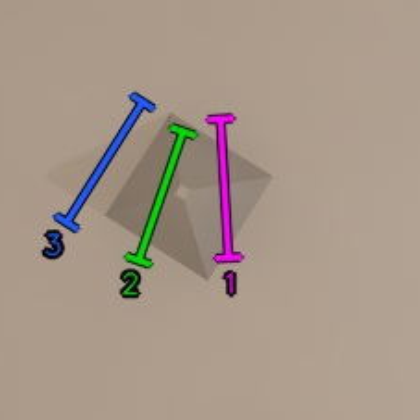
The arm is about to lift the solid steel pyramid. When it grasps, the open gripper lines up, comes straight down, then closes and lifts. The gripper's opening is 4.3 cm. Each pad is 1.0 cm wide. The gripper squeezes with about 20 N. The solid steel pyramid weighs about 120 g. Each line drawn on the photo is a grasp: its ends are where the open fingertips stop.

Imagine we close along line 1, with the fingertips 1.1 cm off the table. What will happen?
It slips out of the fingers as they lift.
